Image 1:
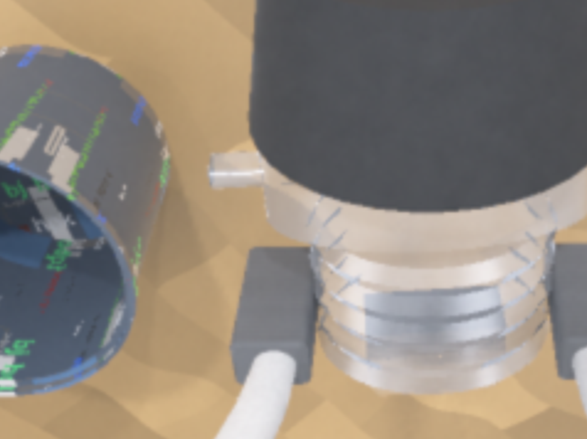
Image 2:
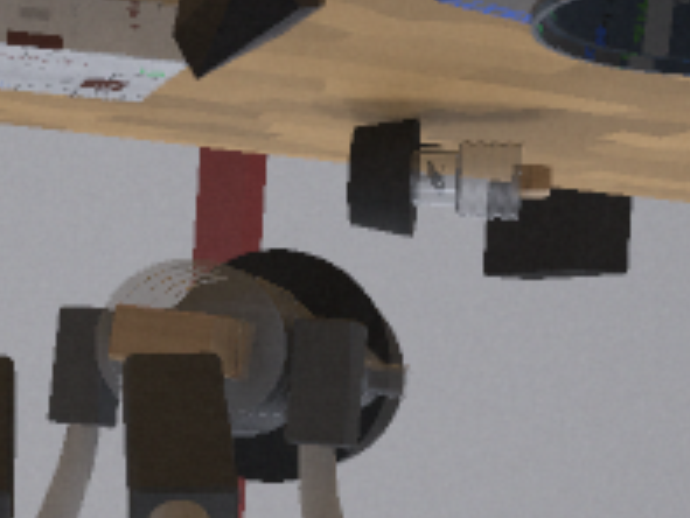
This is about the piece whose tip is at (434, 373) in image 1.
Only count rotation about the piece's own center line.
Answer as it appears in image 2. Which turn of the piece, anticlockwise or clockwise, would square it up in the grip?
anticlockwise

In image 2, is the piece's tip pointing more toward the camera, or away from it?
toward
